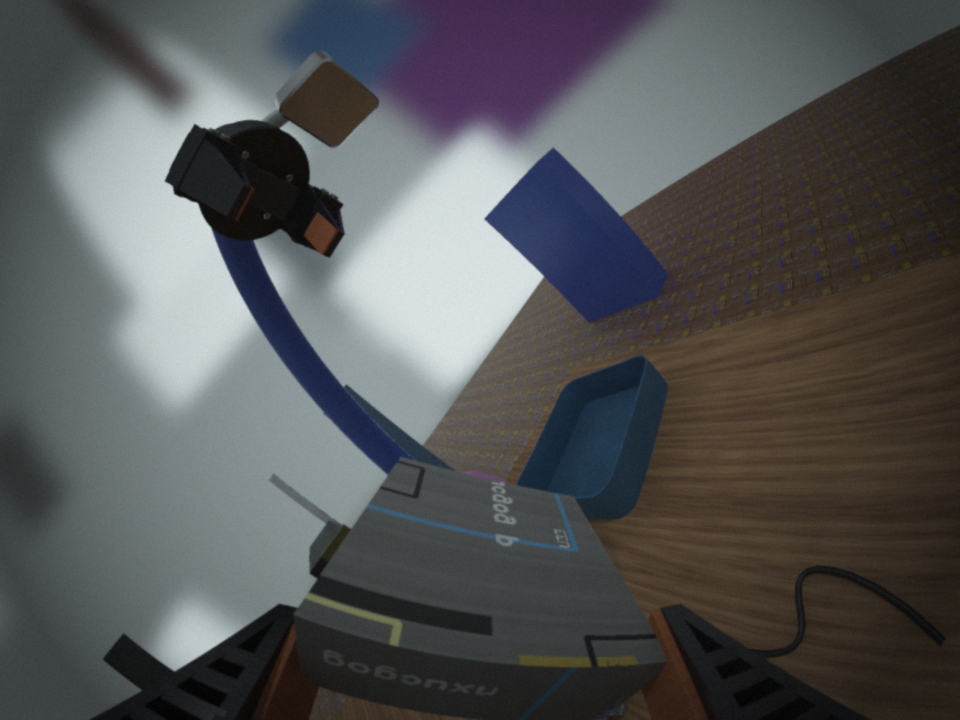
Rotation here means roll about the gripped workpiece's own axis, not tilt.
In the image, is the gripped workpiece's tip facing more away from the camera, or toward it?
Away
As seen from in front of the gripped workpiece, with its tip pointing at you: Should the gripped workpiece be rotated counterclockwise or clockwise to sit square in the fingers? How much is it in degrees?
Clockwise, 16°
